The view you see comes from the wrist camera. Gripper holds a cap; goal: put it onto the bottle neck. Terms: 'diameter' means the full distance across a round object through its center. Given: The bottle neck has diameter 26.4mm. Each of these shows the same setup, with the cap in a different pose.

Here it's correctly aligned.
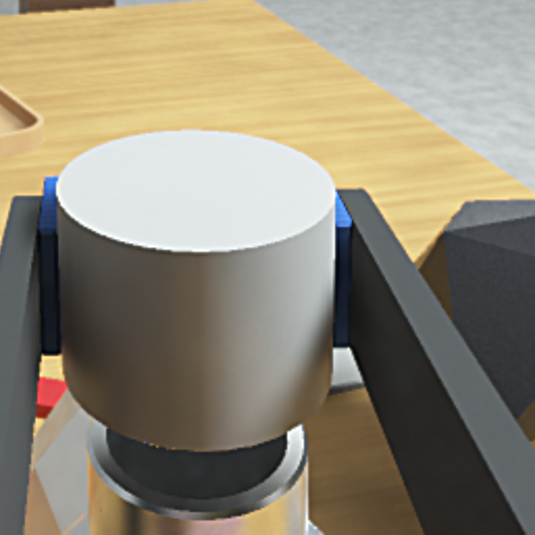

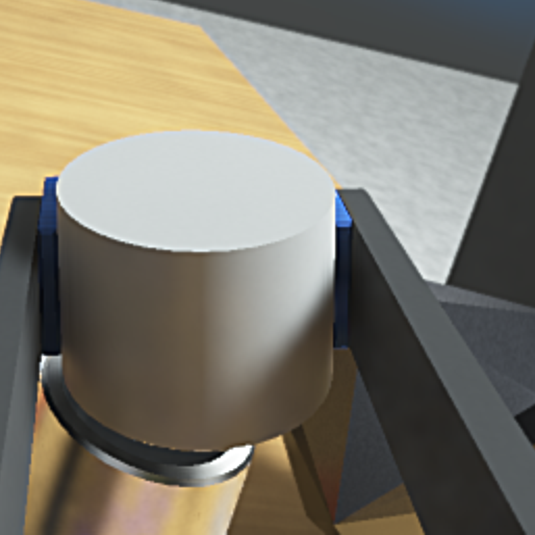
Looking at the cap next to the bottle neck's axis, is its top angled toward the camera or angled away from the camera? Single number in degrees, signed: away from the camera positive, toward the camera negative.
-5
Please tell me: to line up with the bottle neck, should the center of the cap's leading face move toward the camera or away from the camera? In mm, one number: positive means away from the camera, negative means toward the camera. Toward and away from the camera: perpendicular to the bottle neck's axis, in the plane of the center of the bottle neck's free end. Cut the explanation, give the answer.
-1
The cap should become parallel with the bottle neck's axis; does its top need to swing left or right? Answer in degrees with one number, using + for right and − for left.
17
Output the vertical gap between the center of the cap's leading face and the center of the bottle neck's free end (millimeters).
6 mm

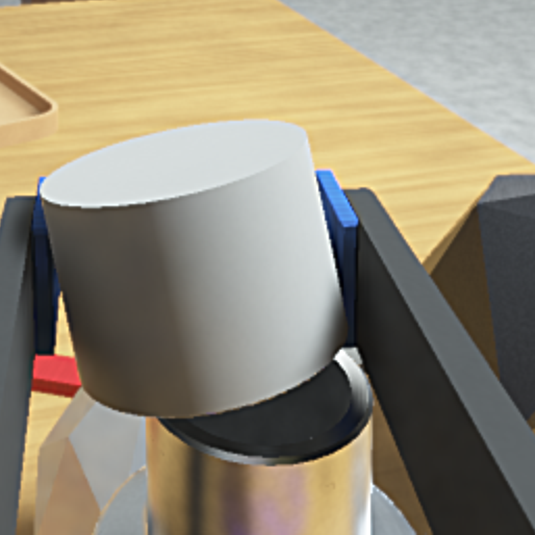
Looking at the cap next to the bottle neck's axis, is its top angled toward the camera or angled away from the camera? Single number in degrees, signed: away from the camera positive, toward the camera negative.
9
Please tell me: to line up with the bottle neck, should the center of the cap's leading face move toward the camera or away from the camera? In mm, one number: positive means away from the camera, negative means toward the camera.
1
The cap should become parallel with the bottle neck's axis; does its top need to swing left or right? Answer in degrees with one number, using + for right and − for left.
12
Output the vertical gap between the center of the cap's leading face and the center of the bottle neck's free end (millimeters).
5 mm

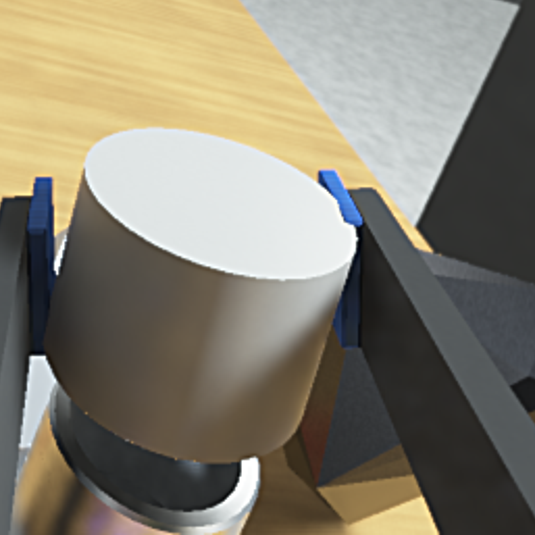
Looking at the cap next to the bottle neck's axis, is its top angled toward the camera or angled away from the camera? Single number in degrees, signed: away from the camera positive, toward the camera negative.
1
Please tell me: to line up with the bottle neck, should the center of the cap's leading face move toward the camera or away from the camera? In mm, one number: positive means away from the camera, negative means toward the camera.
-2
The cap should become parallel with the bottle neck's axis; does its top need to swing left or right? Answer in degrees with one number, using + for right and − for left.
6
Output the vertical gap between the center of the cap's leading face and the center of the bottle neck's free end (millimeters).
8 mm

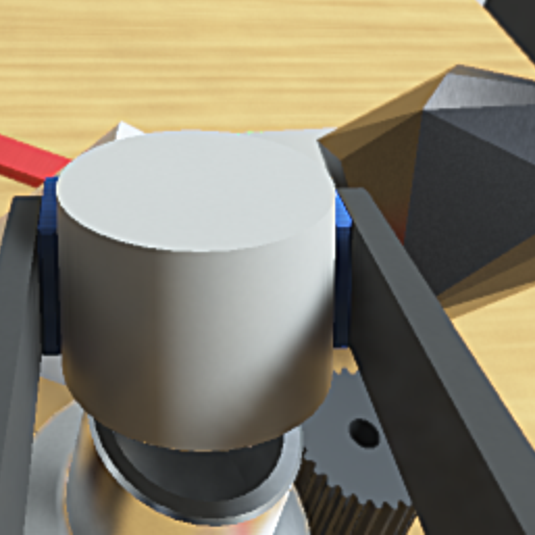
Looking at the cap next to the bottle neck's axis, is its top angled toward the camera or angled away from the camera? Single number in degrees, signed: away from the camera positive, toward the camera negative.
15
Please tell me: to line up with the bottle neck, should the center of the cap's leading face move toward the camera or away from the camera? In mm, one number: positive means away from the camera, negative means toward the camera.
-1
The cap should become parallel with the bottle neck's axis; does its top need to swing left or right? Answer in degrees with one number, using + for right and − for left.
16
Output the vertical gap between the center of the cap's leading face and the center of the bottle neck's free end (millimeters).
7 mm

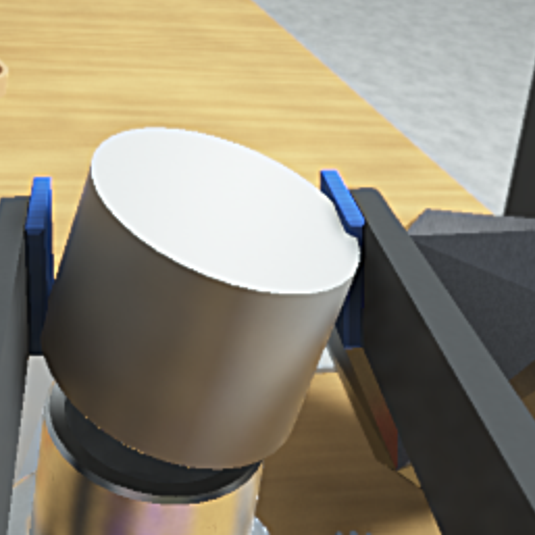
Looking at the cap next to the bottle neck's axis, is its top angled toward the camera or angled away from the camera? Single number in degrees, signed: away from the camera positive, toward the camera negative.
-1
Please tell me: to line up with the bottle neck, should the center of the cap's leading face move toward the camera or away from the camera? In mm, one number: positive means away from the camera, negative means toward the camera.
-2
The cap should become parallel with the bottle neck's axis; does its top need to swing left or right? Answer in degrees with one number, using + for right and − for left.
-10
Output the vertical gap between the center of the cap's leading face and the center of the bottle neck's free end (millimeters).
5 mm

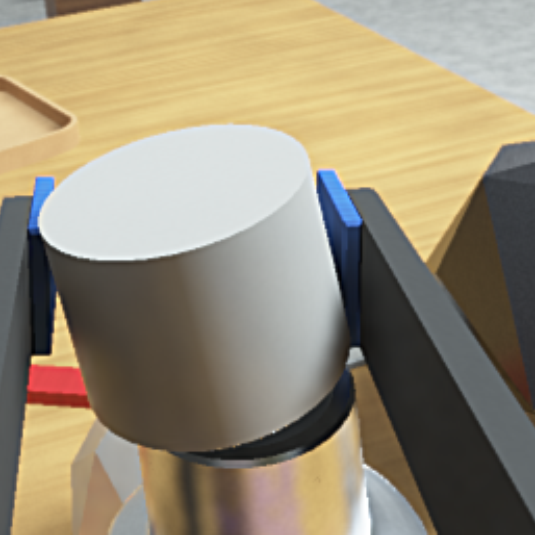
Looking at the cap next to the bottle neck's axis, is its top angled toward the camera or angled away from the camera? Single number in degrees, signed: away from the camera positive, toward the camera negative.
0
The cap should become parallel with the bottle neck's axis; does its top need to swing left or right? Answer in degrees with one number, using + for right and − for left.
7
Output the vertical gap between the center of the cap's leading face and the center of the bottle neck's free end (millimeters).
4 mm

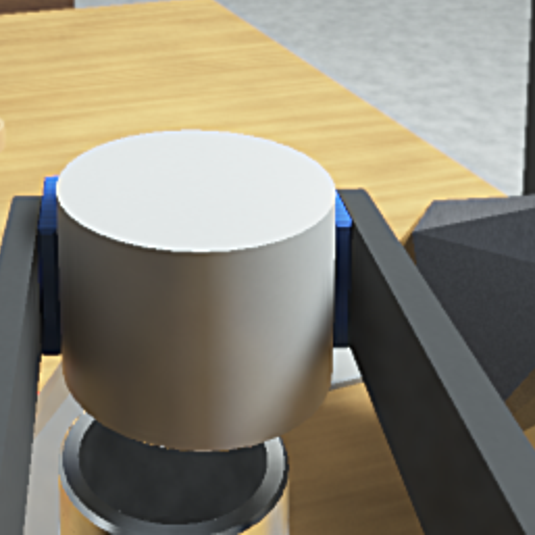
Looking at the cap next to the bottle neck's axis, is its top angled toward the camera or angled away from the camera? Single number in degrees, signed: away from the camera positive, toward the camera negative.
0
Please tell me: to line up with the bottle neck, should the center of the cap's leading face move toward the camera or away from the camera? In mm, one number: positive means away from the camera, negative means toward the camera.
-5
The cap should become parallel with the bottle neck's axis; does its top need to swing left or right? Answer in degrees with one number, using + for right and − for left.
0
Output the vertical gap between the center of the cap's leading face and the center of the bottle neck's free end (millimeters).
8 mm
